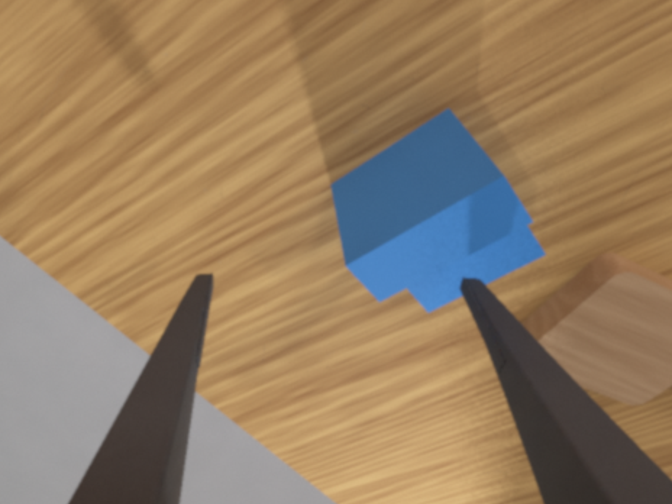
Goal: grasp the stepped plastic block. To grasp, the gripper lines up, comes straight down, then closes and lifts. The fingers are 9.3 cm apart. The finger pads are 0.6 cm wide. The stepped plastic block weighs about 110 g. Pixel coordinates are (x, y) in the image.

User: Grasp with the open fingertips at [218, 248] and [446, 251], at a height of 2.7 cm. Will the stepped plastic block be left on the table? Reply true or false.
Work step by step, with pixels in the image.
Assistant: Way in: clear.
The fingers overlap it by 2.7 cm from their tips.
They only catch its edge, so the first finger pushes it aside.
Answer: true
